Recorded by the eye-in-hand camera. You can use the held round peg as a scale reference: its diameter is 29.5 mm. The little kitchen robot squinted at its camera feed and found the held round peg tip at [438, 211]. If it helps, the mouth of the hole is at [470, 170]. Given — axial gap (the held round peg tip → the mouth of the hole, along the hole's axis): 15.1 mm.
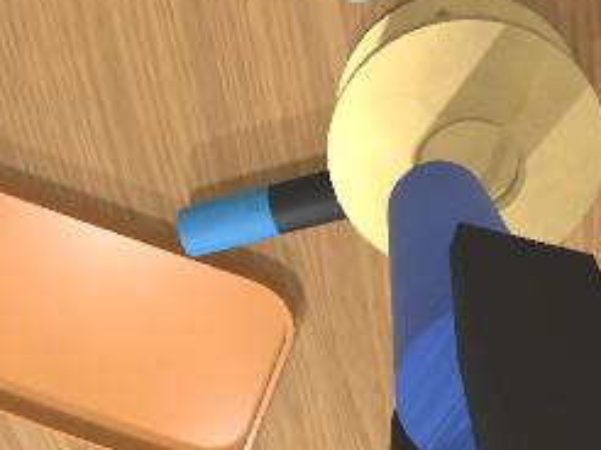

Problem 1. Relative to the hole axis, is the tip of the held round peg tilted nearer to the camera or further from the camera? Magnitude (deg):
14 deg further
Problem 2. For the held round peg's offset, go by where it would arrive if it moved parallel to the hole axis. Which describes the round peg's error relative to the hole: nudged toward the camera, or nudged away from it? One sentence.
It's nudged away from the camera.
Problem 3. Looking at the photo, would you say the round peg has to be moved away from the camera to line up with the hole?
No
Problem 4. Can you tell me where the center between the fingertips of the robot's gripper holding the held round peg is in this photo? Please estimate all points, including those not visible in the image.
[486, 342]
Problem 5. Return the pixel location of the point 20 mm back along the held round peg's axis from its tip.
[443, 229]
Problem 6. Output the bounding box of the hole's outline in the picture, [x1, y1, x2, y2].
[420, 123, 520, 214]
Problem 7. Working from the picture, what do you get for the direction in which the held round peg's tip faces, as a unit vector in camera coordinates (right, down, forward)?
[-0.04, -0.29, 0.96]
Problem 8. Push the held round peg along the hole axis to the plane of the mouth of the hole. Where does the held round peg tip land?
[437, 187]
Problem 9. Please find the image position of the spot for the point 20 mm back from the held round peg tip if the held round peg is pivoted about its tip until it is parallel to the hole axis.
[440, 246]
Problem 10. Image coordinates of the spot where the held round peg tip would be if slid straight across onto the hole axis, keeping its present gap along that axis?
[473, 193]
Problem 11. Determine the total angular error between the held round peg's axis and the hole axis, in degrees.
14
